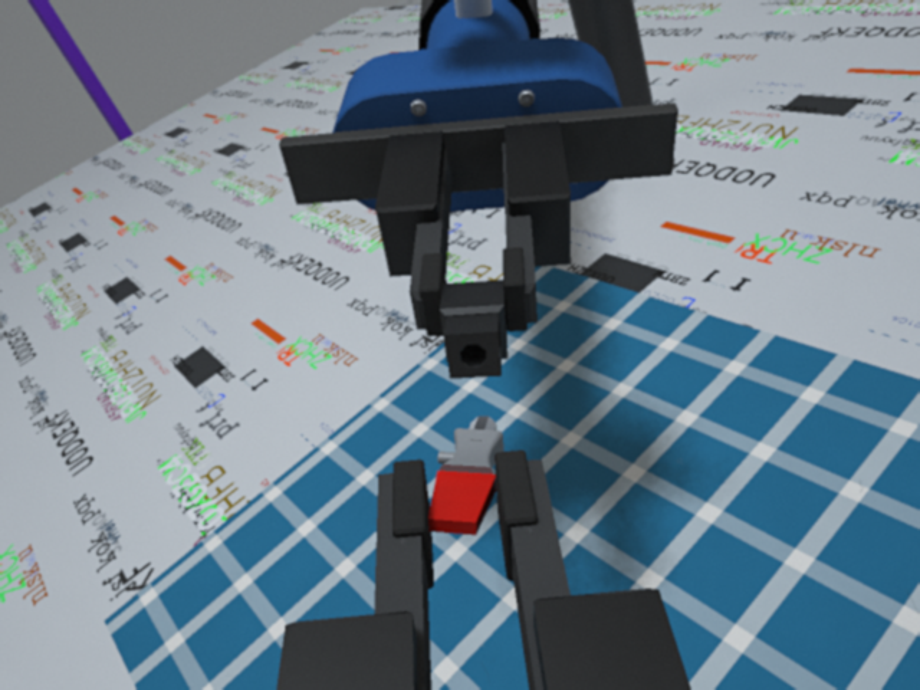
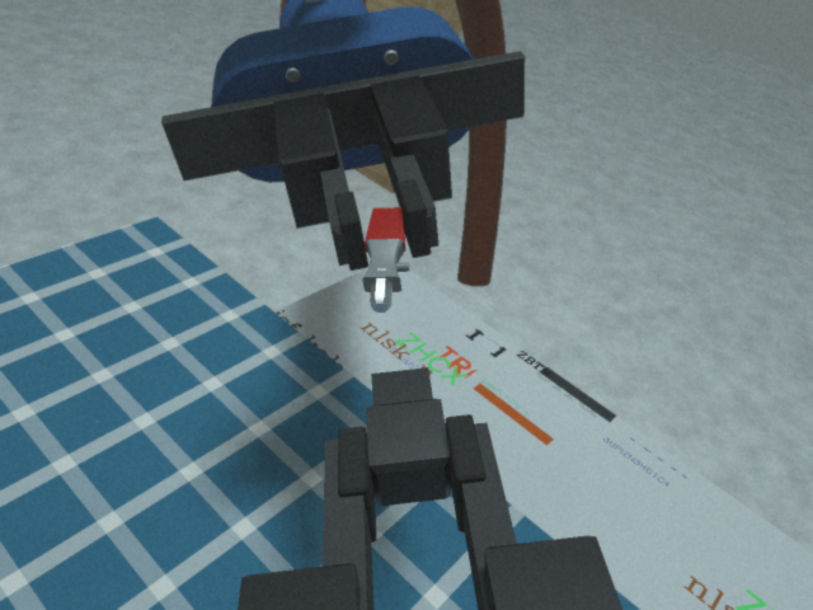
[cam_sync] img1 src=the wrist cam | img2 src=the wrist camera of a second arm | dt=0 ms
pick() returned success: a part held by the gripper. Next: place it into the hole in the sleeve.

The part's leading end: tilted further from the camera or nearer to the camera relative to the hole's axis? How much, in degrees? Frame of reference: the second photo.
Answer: Further, 8°
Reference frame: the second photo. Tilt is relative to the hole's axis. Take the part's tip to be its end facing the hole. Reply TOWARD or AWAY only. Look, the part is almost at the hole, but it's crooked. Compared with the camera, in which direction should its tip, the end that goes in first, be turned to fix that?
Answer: TOWARD
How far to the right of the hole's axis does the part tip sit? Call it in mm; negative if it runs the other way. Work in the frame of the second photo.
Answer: -3.1
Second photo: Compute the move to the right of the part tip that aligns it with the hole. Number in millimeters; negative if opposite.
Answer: 3.1
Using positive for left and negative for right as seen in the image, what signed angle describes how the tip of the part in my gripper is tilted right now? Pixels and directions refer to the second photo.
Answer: 8°
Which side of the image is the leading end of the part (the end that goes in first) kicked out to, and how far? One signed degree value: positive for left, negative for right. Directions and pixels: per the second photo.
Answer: 8°
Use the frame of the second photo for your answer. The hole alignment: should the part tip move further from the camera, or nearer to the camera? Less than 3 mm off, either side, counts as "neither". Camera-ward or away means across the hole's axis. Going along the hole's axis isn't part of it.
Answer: neither
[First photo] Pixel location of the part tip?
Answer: [485, 424]
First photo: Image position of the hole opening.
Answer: [473, 355]
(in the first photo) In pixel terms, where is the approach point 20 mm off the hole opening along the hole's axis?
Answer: [470, 407]
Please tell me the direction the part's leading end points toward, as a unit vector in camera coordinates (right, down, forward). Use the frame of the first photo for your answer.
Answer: [0.20, -0.42, 0.89]
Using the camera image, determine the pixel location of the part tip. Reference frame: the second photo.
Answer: [380, 308]
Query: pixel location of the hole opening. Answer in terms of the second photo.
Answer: [401, 387]
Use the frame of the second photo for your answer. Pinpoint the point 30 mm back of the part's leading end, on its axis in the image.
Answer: [387, 218]
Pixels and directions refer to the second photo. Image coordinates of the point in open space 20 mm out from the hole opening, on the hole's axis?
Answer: [394, 320]
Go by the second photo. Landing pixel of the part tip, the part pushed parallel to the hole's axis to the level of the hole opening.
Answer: [387, 390]
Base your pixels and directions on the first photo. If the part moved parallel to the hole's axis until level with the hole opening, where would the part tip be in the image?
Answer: [486, 357]
